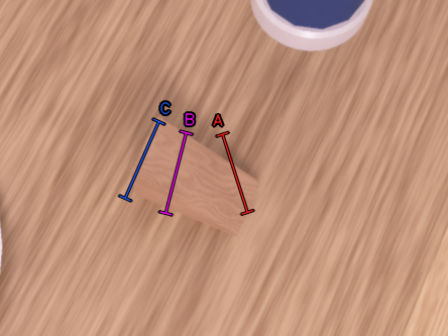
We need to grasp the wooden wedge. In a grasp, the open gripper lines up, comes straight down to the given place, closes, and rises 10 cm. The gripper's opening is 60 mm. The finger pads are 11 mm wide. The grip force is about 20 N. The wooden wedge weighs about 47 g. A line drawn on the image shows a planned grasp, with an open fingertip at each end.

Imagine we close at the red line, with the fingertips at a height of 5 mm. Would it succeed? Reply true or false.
false
